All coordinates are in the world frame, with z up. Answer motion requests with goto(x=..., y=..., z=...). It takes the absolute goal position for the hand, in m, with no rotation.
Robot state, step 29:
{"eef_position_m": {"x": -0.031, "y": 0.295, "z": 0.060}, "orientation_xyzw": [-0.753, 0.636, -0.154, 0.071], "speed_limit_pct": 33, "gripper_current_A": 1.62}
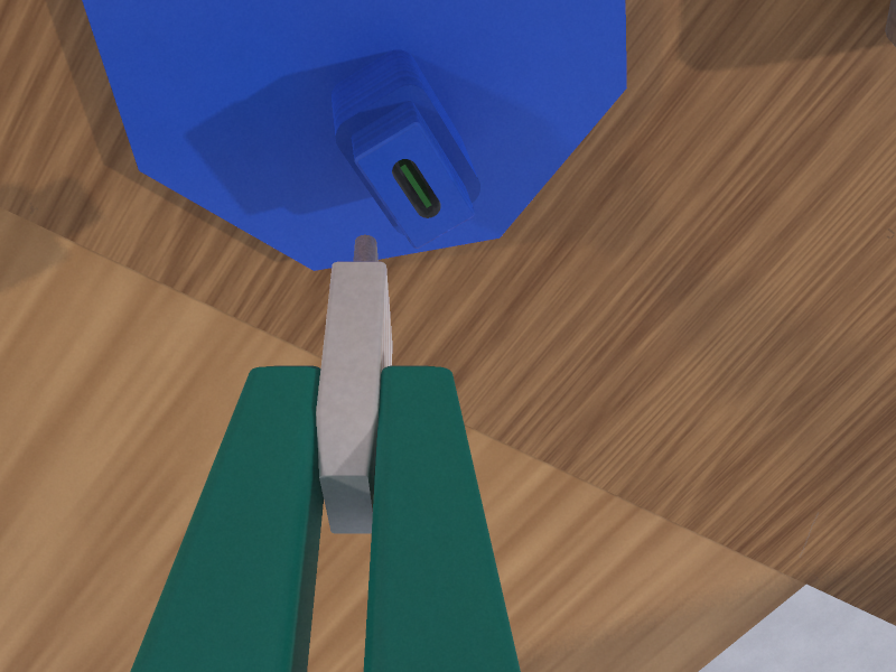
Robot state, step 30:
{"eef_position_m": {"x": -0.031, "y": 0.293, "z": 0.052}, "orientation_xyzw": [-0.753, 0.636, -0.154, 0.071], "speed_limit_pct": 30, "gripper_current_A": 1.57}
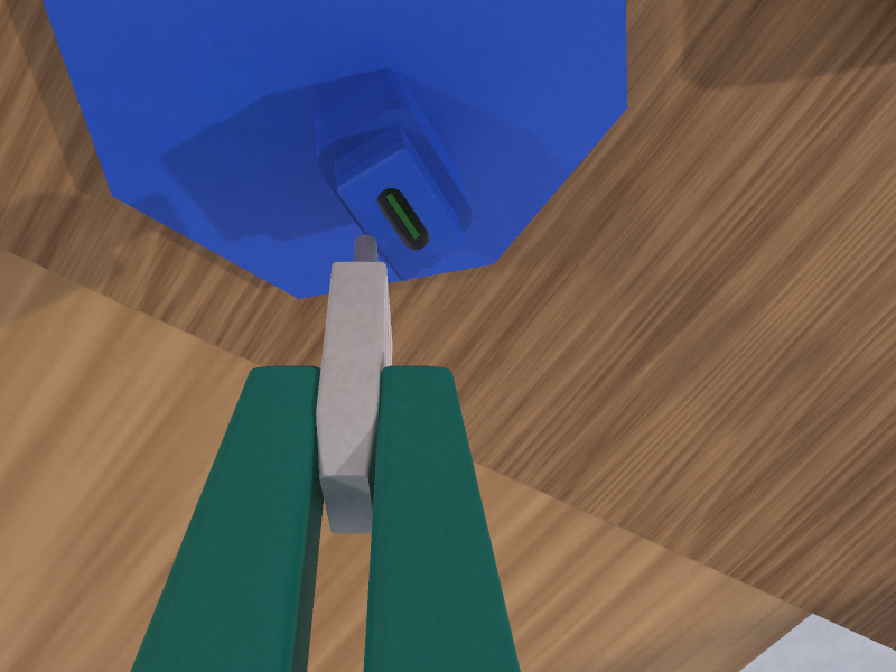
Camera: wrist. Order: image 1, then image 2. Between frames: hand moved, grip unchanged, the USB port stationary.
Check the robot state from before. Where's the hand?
{"x": -0.031, "y": 0.293, "z": 0.052}
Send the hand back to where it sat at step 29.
goto(x=-0.031, y=0.295, z=0.060)
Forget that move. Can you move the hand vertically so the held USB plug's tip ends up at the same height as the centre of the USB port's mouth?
goto(x=-0.031, y=0.293, z=0.050)
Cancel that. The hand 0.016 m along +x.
goto(x=-0.015, y=0.293, z=0.052)
